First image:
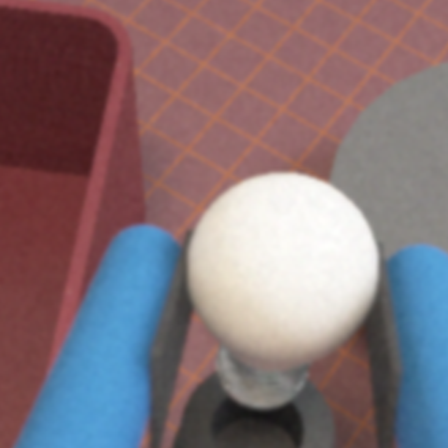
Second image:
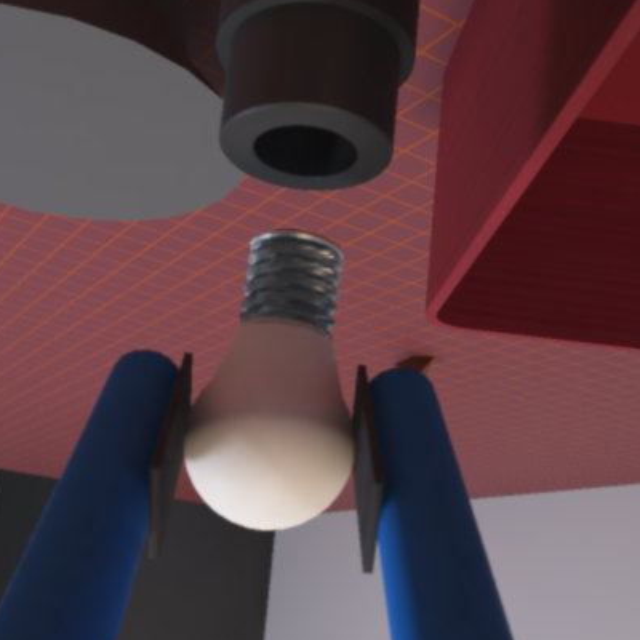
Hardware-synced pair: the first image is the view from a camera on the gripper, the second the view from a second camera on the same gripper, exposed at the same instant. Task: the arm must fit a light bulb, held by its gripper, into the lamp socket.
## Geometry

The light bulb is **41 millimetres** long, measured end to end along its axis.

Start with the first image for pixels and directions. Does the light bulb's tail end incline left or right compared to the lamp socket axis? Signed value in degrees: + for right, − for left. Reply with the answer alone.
2

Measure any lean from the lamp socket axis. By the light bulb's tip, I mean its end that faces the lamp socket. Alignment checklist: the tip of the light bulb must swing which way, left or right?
right

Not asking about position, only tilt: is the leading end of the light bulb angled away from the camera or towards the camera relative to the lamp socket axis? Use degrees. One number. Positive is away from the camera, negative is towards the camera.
0

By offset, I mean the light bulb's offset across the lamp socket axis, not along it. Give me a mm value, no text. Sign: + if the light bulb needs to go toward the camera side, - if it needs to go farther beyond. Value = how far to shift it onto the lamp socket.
5

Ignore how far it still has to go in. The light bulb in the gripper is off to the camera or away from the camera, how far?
Away from the camera, 5 mm.

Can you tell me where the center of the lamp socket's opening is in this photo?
(257,429)

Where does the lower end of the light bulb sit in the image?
(261,367)

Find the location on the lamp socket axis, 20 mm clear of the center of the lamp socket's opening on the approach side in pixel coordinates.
(264,378)

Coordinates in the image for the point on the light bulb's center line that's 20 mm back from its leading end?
(275,304)

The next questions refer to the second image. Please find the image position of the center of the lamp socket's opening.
(305,152)

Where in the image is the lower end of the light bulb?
(297,247)

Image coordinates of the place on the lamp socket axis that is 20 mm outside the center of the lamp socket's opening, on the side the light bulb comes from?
(291,285)

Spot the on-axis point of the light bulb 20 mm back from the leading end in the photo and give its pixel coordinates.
(278,379)

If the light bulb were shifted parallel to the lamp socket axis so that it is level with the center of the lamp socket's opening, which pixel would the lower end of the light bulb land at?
(305,170)

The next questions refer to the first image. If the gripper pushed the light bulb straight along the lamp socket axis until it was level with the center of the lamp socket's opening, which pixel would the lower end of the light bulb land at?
(257,398)
